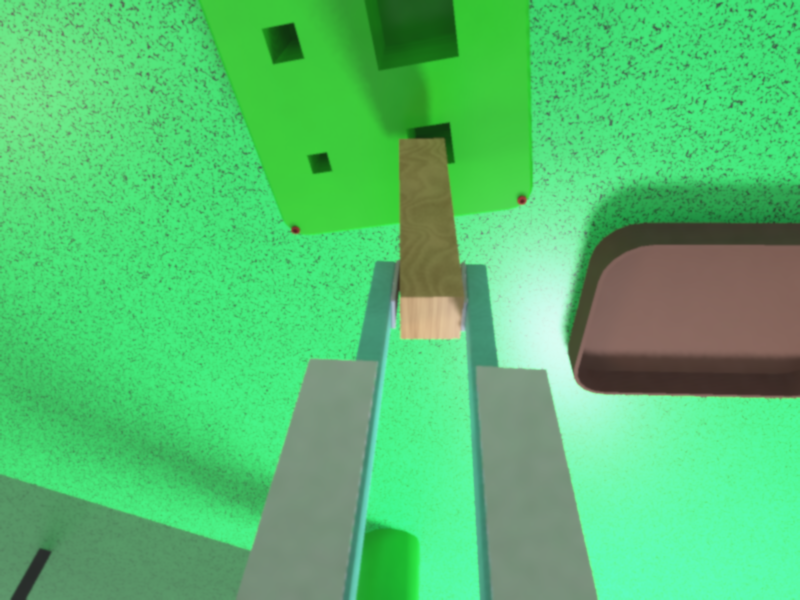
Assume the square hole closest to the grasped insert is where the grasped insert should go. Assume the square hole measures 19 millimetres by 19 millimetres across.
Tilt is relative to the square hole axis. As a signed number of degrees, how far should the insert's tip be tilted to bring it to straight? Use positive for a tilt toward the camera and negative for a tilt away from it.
-5°

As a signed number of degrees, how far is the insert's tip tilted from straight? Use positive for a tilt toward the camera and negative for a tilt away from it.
+5°

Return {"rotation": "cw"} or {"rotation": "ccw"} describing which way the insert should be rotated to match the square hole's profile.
{"rotation": "ccw"}

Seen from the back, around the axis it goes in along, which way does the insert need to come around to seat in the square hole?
Counterclockwise

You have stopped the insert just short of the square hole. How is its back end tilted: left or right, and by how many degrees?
Right, 3°

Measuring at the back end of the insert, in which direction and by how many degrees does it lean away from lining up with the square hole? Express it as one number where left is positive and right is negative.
-3°

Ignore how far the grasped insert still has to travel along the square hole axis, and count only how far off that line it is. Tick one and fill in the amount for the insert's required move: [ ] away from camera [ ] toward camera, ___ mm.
Toward camera, 0.7 mm

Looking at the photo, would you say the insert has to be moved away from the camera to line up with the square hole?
No

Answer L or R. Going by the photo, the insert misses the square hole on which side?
L

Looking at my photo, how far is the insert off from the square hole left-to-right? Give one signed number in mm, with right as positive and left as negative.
-4.1 mm

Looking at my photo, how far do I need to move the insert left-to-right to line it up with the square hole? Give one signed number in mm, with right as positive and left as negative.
+4.1 mm
